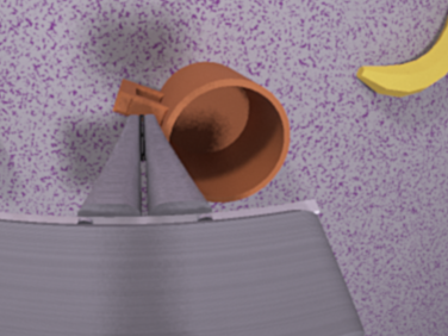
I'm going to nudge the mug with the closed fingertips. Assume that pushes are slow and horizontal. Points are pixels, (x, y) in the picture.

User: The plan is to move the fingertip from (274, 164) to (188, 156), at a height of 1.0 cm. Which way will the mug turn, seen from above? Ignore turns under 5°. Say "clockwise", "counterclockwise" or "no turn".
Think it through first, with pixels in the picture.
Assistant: In the picture, it goes mostly left.
The center of mass is at (204, 119). Projected to the push's height, it's at (198, 111).
The push's line passes below the center of mass.
Pushing left, below the center of mass, turns it clockwise.
Answer: clockwise
